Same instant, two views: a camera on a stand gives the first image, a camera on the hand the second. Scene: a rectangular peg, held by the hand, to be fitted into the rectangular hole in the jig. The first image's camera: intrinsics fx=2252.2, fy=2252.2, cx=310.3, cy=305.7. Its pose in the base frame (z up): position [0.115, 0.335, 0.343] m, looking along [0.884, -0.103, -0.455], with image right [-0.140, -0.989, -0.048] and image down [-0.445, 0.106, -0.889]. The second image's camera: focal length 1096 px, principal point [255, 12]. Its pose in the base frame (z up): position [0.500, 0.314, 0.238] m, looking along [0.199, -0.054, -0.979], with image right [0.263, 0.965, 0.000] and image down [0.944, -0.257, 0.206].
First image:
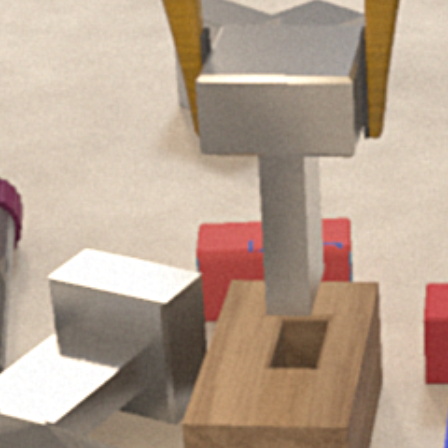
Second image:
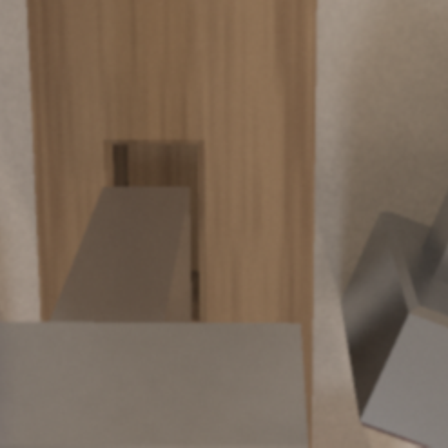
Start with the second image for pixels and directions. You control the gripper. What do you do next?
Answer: It's lined up and straight, so guide it straight in.
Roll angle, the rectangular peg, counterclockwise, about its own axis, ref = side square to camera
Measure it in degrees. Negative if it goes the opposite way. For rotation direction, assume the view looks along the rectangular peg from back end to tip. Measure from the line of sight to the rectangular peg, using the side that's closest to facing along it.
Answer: 13
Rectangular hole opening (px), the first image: [299, 340]
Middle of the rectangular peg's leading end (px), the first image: [295, 292]
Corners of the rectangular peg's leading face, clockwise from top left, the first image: [280, 268], [323, 269], [310, 316], [266, 315]
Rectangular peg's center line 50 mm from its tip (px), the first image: [285, 76]
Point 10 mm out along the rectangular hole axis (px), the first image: [296, 300]
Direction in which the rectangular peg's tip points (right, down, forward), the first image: [0.04, 0.89, 0.45]
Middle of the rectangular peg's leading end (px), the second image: [148, 281]
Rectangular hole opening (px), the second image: [156, 237]
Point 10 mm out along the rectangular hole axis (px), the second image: [148, 273]
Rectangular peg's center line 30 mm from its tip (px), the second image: [111, 437]
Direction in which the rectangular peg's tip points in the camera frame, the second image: [0.01, -0.21, 0.98]
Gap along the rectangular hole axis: 12 mm
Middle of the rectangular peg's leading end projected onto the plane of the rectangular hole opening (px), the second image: [157, 238]
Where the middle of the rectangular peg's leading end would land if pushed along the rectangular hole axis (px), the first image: [298, 340]
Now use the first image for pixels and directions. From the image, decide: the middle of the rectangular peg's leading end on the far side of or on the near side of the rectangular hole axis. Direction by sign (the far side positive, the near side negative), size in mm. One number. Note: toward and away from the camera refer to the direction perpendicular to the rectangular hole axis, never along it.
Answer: 0
